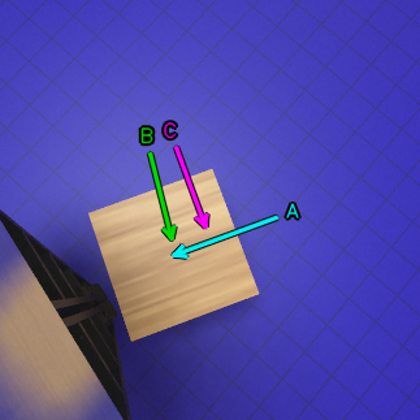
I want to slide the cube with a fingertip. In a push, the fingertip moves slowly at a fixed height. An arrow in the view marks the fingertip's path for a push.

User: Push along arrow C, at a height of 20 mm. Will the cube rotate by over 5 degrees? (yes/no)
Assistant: yes
